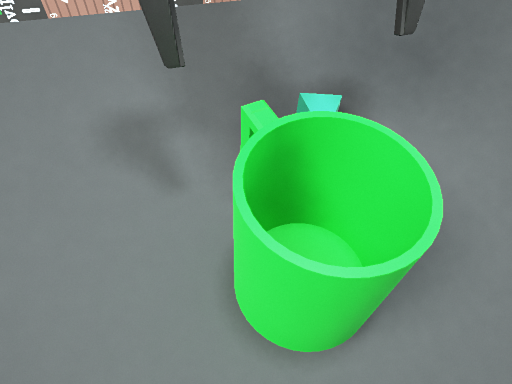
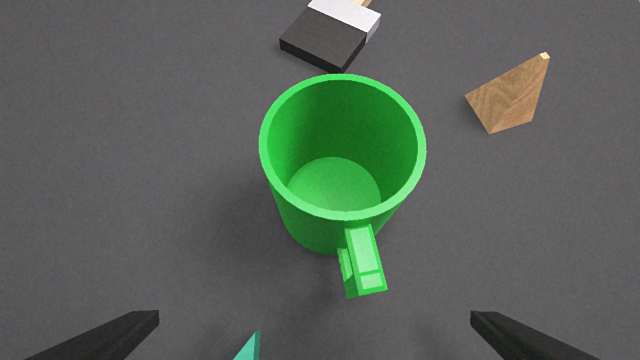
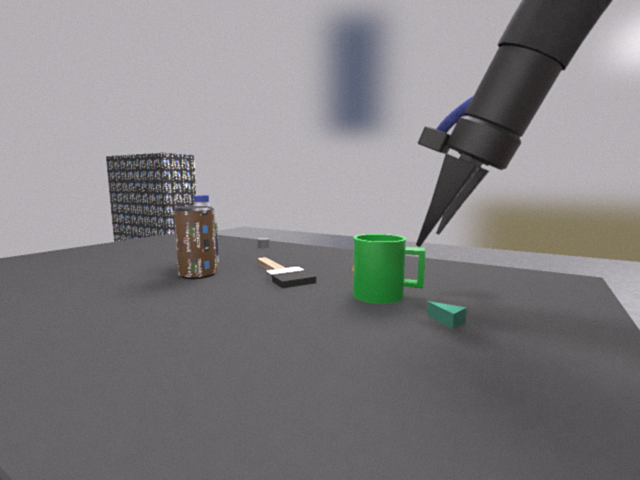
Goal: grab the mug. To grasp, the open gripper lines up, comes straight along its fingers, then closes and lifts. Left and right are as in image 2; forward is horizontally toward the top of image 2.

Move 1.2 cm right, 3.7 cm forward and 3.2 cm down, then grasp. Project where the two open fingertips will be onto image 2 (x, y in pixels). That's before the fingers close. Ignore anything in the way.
(233, 231) and (449, 232)

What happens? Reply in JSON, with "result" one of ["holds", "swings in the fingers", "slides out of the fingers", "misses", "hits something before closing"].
{"result": "holds"}
